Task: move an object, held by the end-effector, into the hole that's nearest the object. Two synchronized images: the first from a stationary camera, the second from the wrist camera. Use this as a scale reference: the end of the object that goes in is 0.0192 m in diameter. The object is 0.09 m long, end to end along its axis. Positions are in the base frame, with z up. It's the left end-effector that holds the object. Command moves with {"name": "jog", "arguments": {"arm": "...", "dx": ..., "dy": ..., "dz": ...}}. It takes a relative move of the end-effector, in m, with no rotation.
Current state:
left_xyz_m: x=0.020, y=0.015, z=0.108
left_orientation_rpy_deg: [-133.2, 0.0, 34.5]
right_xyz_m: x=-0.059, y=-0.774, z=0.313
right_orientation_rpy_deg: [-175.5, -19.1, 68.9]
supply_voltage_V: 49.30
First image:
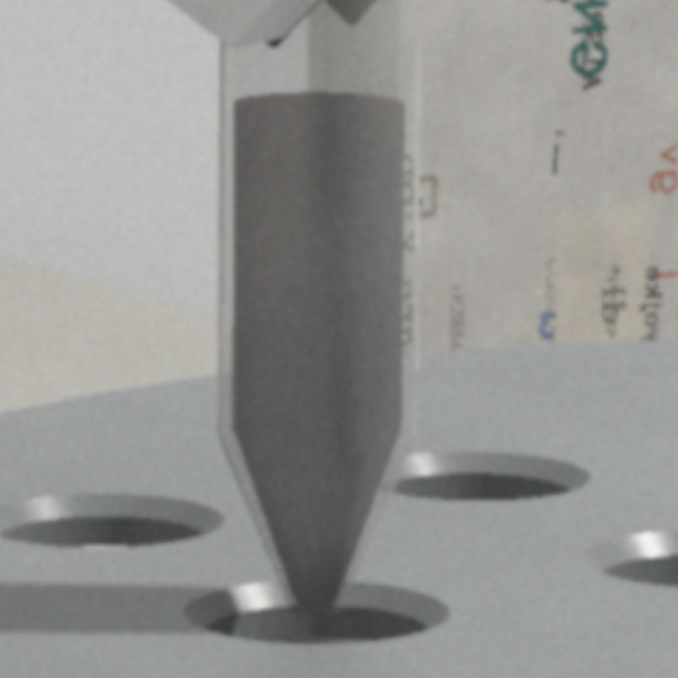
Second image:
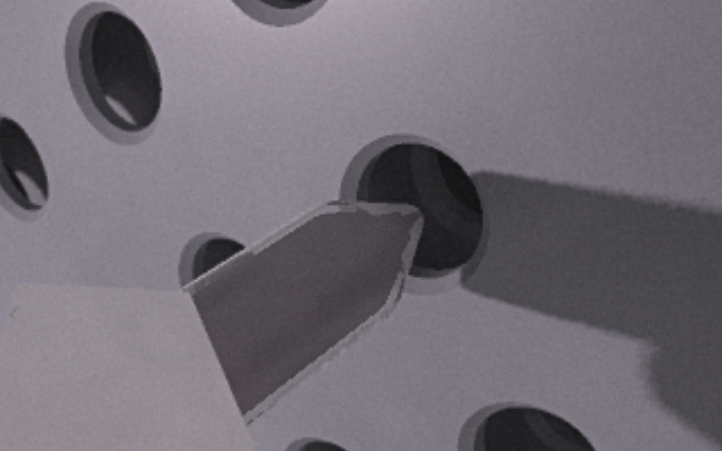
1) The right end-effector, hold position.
{"name": "jog", "arguments": {"arm": "right", "dx": 0.000, "dy": 0.000, "dz": 0.000}}

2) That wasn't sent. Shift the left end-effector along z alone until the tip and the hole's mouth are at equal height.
{"name": "jog", "arguments": {"arm": "left", "dx": 0.000, "dy": 0.000, "dz": 0.000}}

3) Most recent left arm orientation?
[-133.2, 0.0, 34.5]
